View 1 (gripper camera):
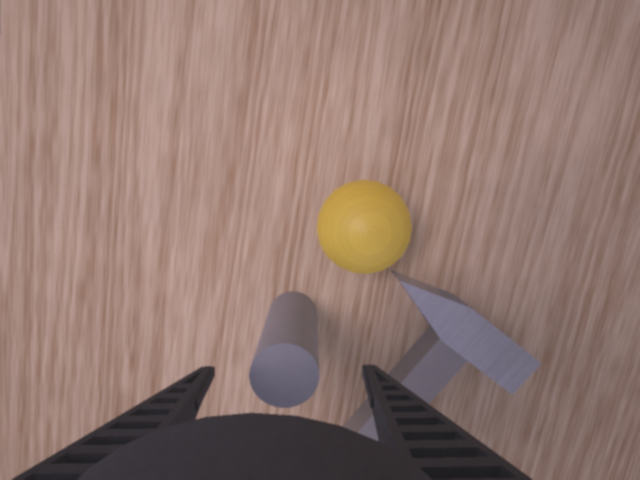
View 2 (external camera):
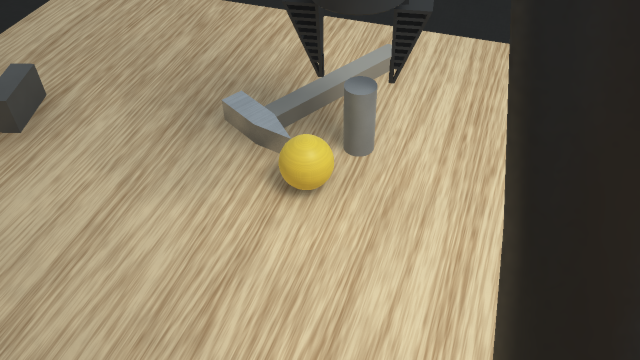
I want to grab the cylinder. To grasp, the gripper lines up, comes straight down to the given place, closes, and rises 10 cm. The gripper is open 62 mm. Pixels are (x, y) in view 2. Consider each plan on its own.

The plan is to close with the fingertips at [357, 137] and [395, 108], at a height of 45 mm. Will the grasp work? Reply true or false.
false

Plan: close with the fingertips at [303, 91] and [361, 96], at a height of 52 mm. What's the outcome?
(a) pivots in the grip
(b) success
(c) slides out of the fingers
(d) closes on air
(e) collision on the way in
e

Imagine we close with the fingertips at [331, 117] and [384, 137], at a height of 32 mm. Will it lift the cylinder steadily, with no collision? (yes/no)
yes

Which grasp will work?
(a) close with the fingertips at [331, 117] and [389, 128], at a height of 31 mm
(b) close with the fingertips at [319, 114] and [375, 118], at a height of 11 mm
(a)

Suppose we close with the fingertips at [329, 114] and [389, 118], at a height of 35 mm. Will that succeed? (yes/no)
yes

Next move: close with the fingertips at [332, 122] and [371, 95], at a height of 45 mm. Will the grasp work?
Yes

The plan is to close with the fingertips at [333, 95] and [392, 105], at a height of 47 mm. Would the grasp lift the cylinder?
No.

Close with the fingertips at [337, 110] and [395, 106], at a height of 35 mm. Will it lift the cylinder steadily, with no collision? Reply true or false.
false

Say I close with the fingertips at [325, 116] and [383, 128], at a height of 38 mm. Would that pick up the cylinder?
Yes

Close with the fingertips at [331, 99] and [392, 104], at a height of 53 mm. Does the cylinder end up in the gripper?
Yes.
